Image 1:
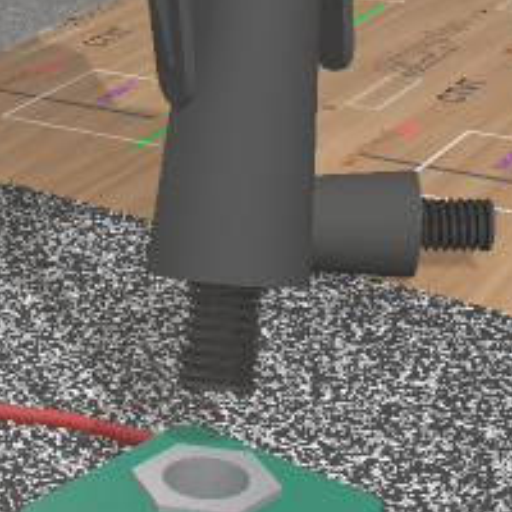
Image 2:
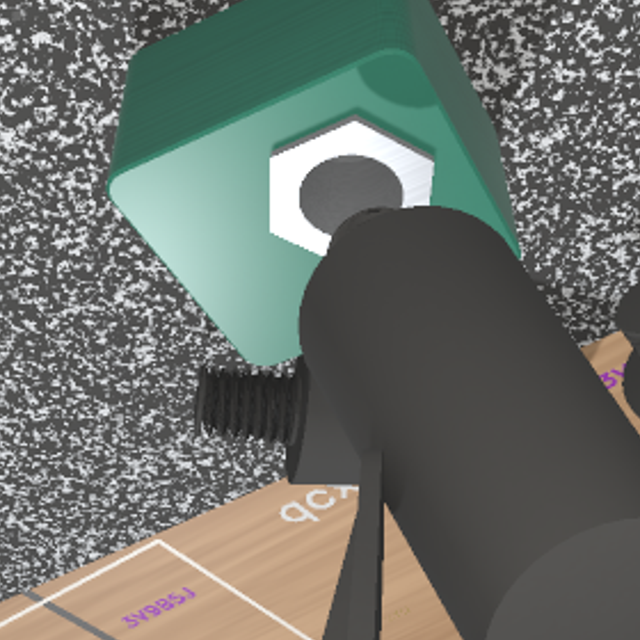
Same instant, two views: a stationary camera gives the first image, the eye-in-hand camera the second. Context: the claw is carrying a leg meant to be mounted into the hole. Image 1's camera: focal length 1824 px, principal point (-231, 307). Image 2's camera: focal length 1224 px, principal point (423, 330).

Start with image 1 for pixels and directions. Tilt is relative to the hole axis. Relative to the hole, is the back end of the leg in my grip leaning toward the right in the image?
Yes
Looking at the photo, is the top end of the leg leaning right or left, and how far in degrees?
Right, 2.5°
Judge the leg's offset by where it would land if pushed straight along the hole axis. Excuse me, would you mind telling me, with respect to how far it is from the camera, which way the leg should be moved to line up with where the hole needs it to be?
Nearer the camera
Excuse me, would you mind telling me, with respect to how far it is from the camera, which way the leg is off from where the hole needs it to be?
Too far from the camera
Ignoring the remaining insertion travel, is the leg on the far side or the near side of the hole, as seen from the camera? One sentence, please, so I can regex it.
It is on the far side.
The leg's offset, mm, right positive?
1 mm
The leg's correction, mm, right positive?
-1 mm
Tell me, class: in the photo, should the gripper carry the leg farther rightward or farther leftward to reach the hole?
It should carry it farther leftward.
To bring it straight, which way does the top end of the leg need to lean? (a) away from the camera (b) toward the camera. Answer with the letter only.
b
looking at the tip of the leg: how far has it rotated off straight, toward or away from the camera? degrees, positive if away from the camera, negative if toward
-19.9°
